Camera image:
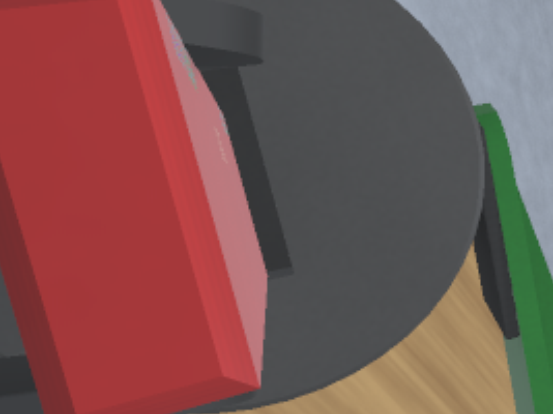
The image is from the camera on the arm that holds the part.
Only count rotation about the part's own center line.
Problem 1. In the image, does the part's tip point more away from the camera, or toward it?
away
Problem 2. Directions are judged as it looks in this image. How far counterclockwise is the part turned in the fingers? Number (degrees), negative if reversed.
13.6
